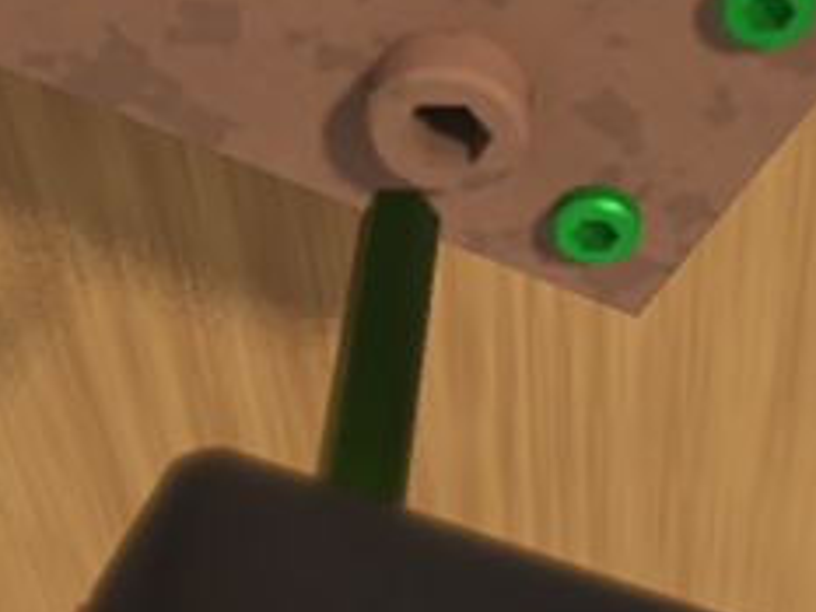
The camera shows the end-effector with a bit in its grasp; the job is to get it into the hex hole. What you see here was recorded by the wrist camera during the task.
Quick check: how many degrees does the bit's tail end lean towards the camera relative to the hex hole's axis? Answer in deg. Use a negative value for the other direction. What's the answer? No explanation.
6

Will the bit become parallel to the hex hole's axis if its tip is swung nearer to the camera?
yes

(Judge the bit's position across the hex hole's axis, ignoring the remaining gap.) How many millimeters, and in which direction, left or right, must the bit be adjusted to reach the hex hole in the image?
1.6 mm, right

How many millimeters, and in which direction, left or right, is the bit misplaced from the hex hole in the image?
1.6 mm, left

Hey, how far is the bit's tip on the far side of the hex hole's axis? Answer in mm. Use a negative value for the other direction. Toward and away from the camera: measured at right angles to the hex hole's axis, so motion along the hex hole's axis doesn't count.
-0.6
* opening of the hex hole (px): (445, 136)
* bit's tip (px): (401, 214)
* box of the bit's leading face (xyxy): [363, 186, 439, 242]
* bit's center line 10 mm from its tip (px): (378, 365)
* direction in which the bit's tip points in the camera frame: [0.01, -0.70, 0.72]
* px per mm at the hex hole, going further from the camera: 16.1
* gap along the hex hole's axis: 6.1 mm
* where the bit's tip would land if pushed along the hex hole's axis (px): (413, 123)
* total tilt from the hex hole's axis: 6°
